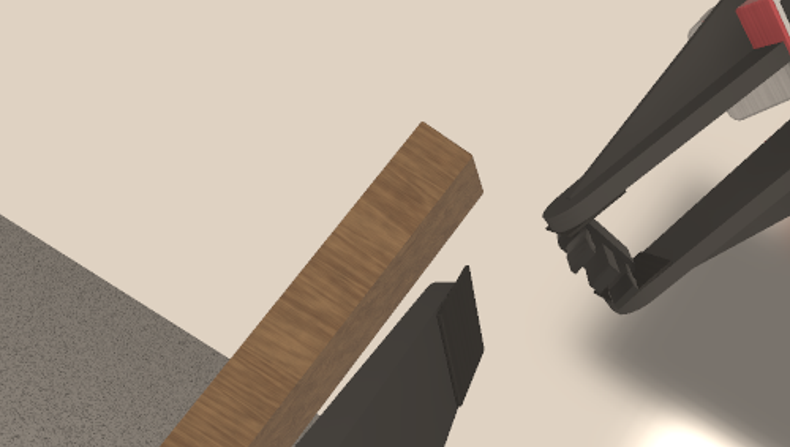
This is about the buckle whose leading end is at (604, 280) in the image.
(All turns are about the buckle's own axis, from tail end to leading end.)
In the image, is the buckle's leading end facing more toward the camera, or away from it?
Toward
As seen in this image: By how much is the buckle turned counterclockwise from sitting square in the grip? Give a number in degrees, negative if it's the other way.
13
